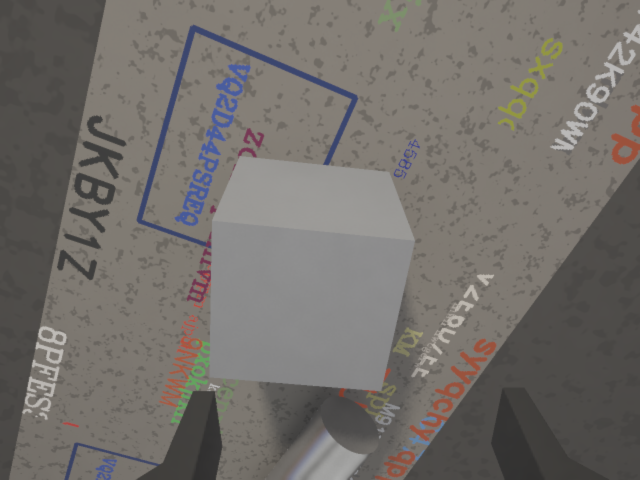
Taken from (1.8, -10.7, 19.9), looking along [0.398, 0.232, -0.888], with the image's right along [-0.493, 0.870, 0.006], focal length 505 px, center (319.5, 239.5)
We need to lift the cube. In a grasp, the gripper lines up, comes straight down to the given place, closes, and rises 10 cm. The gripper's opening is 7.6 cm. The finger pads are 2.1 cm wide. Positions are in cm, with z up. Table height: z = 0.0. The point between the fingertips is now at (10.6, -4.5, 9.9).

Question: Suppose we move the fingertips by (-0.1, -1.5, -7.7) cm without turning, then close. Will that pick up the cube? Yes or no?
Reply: Yes

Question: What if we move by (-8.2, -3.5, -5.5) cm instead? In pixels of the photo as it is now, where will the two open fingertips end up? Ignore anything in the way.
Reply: (258, 51) and (519, 49)

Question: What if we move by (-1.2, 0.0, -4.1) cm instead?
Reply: (254, 302) and (480, 300)

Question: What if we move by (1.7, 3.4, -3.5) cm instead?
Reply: (301, 408) and (510, 405)

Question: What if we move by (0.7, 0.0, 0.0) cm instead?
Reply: (207, 436) and (479, 433)
